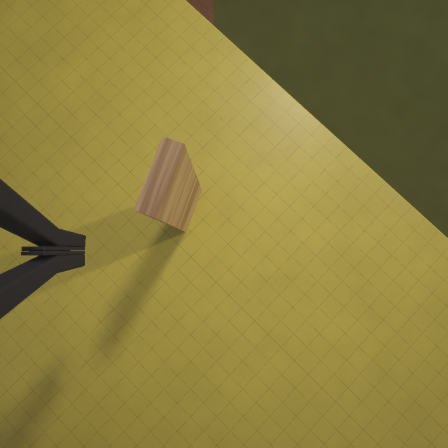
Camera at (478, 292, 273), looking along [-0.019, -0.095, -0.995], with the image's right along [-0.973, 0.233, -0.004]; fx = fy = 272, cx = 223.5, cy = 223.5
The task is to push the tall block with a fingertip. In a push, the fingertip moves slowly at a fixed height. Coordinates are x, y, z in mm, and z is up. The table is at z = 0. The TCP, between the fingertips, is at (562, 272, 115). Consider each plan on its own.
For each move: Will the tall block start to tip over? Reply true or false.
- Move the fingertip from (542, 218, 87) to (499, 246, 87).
true
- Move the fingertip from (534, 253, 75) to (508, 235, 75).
true
